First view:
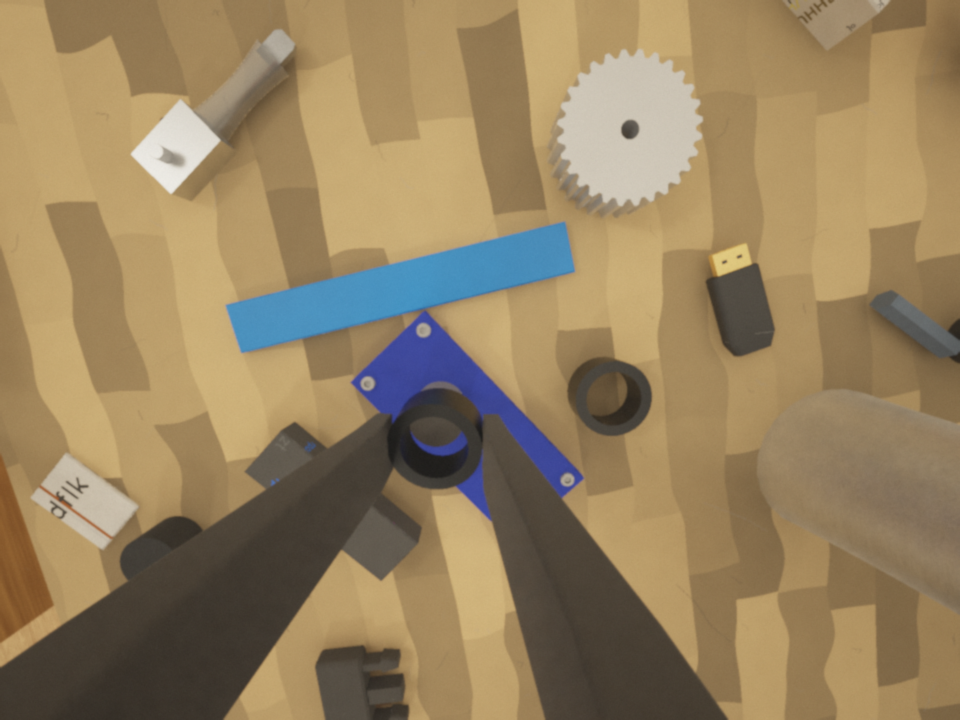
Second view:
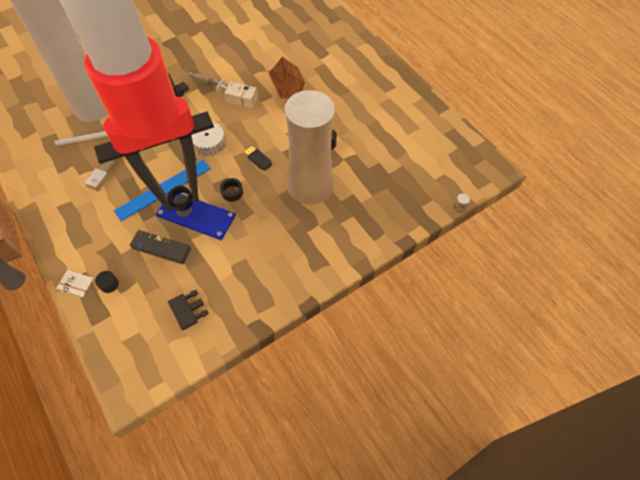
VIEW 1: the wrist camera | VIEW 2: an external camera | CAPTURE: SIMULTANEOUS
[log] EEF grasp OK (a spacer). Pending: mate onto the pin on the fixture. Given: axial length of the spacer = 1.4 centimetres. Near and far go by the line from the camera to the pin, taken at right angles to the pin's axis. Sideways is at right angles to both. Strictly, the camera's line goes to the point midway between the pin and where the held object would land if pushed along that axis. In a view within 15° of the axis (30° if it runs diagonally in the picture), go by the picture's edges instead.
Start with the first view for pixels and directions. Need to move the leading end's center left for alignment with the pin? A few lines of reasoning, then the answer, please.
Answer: Leading end at (440, 427), pin at (436, 419)
Gap along the axis ≈ 4.0 mm
Pushed straight on, it lands at (441, 424)
Its miss has a component of 6.7 px right
Scale that way ≈ 2.78 px/mm
Offset = 6.7 / 2.78 = 2.4 mm
Answer: Yes

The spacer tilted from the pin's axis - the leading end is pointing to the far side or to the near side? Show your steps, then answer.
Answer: If it were straight, the spacer would be seen about 19° from end-on
It's seen about 28° from end-on
Its tail end leans 28 - 19 = 9° to the far side, so its leading end points to the near side
Answer: Near side
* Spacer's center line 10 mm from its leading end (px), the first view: (436, 442)
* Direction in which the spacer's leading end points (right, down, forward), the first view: [0.05, -0.29, 0.96]
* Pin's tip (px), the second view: (180, 202)
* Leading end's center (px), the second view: (182, 200)
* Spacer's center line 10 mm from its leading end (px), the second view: (180, 197)
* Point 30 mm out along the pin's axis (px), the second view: (175, 188)
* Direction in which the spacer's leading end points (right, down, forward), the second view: [-0.02, 0.33, 0.94]
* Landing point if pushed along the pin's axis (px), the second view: (182, 202)

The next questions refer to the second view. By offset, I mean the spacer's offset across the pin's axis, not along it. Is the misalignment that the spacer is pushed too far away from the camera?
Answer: No

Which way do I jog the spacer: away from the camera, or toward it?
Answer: away
